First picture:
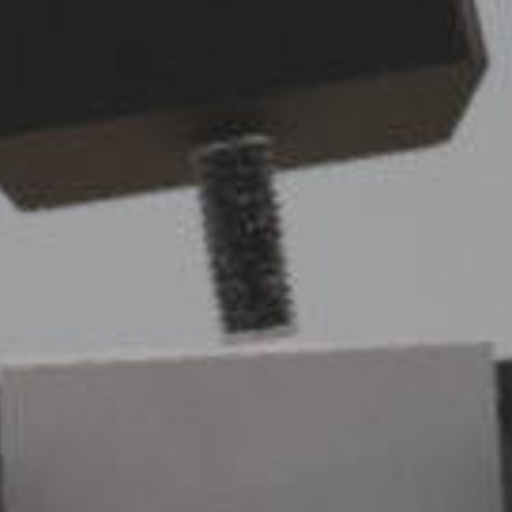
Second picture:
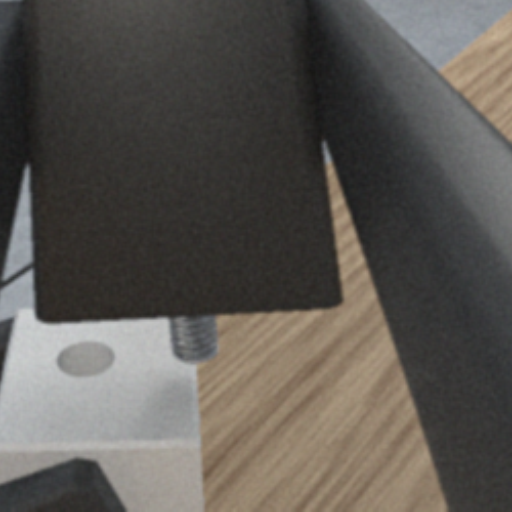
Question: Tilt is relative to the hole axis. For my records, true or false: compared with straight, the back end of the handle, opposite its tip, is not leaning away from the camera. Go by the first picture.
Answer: True

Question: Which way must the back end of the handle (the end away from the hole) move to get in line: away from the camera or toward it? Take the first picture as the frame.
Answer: Away from the camera

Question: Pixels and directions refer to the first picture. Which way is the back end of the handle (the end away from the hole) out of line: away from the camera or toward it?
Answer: Toward it

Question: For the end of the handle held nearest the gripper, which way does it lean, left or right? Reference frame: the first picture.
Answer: left

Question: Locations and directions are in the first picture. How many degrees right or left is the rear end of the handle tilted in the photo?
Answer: 6° left.

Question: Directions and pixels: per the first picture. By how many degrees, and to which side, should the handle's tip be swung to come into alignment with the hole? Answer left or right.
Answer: 6 degrees, left

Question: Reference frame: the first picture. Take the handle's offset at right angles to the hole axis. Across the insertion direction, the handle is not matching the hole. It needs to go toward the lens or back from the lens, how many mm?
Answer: Toward the lens, 14 mm.

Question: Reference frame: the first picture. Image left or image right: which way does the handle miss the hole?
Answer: Image right
